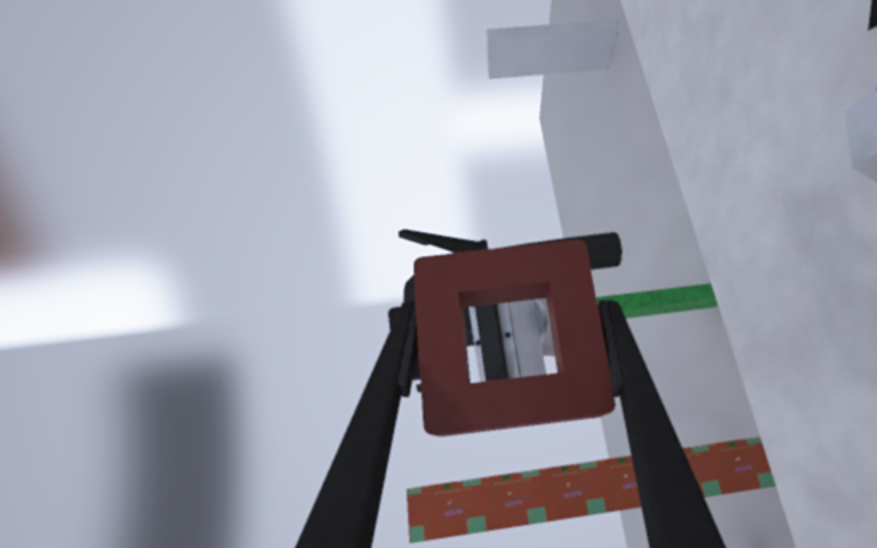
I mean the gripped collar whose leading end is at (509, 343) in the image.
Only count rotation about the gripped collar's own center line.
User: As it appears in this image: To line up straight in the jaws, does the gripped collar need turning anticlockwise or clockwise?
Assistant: Clockwise
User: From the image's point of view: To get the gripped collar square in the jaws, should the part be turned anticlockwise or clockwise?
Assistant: Clockwise
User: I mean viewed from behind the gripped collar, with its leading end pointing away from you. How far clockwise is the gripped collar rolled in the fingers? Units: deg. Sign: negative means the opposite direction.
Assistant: -6.8
